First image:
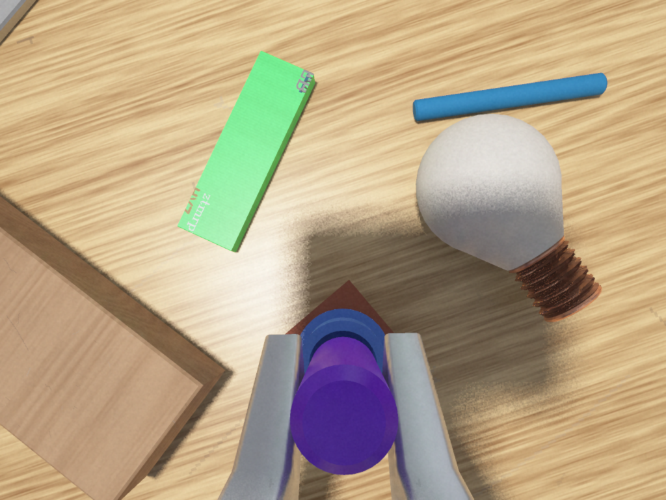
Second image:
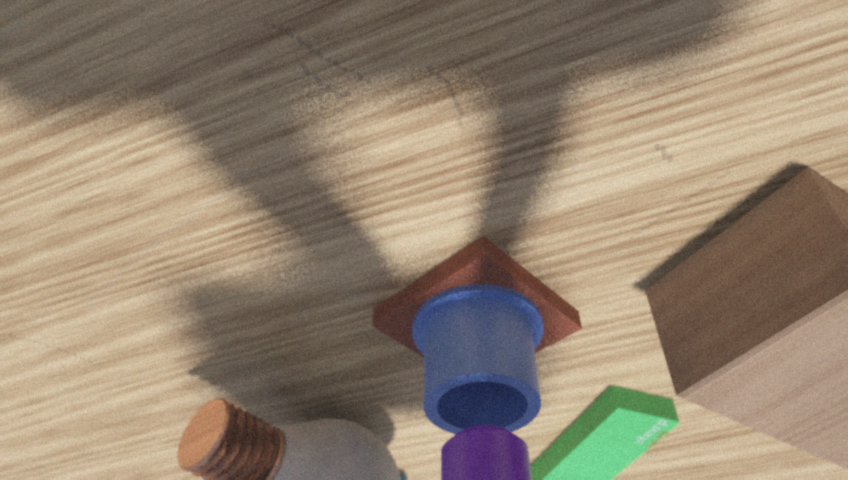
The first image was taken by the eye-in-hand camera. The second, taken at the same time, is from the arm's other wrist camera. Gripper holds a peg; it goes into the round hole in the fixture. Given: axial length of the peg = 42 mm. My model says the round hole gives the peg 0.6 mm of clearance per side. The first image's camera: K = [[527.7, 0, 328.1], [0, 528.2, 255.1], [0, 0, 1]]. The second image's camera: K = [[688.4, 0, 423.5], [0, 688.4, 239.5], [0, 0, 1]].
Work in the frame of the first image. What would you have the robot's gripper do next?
It's lined up and straight, so guide it straight in.
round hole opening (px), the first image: (342, 365)
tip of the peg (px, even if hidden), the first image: (343, 369)
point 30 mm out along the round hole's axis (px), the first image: (343, 392)
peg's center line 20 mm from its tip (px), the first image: (343, 388)
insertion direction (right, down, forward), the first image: [0.03, 0.07, 1.00]
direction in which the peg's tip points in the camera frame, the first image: [0.03, 0.07, 1.00]
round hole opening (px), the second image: (482, 407)
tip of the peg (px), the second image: (483, 442)
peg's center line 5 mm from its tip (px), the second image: (485, 473)
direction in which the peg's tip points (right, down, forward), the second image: [0.01, -0.70, 0.72]
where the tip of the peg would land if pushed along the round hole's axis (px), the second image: (481, 407)
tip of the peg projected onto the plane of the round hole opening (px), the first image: (343, 365)
